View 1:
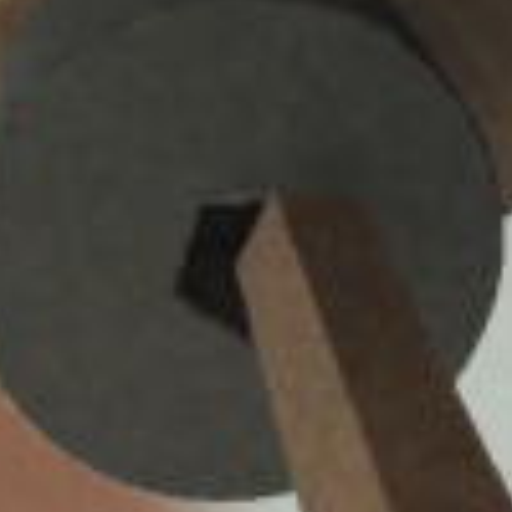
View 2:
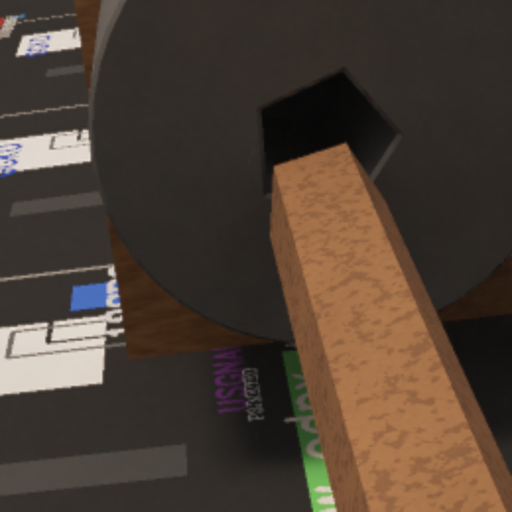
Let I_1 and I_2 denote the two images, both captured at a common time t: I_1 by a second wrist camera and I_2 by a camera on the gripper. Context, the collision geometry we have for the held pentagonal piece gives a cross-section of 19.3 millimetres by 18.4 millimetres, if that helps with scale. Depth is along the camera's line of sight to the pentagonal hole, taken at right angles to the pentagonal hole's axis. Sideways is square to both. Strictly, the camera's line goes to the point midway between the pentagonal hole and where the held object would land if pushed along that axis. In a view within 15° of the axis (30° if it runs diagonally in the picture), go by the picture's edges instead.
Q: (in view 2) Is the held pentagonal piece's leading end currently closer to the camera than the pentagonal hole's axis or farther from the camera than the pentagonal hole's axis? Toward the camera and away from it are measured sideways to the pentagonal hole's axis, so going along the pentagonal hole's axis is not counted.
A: farther

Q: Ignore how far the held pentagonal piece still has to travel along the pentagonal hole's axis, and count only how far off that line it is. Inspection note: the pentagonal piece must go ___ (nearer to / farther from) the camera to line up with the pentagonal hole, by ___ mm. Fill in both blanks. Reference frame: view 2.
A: Nearer to, 7 mm

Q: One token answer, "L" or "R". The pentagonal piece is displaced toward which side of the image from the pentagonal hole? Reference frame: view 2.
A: L

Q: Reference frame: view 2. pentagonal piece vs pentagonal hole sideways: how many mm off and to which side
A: 3 mm, left

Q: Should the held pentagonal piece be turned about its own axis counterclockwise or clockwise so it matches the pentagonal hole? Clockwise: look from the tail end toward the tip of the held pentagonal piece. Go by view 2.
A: counterclockwise

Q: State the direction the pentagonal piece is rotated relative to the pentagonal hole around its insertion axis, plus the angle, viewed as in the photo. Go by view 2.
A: clockwise, 7°

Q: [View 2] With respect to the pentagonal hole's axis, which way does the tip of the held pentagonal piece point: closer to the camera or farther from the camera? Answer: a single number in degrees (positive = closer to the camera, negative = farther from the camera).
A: 1

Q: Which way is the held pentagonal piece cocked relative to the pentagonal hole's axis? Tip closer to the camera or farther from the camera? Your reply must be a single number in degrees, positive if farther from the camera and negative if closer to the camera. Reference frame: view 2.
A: -1
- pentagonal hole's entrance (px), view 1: (252, 266)
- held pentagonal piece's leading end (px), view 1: (306, 250)
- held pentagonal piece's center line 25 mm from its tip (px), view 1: (332, 318)
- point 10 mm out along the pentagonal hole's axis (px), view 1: (258, 293)
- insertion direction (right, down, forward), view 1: [0.02, -0.51, 0.86]
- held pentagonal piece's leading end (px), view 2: (322, 201)
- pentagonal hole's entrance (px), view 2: (324, 145)
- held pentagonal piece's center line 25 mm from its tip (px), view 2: (343, 263)
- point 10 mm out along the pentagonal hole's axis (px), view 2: (331, 164)
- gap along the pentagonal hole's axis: 4 mm
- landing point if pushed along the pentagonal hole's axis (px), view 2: (319, 193)
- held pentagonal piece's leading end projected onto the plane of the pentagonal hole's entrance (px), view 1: (303, 240)

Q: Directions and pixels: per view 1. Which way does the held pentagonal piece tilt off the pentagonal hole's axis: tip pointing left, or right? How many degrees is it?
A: 1 degree left
